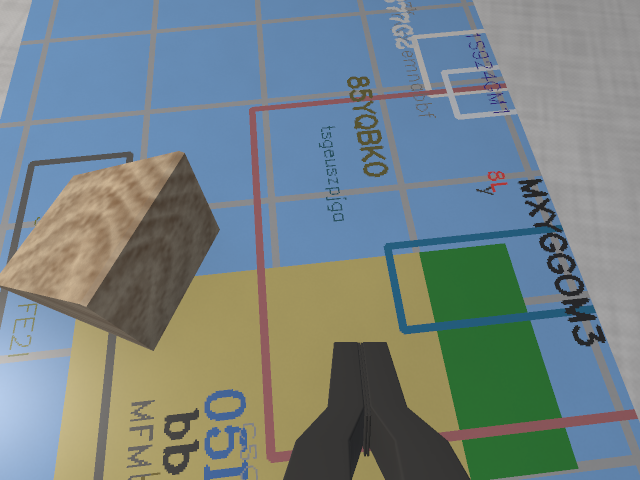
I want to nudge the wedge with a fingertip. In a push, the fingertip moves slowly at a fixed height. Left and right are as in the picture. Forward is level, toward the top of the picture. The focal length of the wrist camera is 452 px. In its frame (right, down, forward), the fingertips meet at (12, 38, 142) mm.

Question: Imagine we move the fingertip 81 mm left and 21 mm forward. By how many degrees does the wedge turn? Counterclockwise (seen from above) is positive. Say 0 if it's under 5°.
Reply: -25
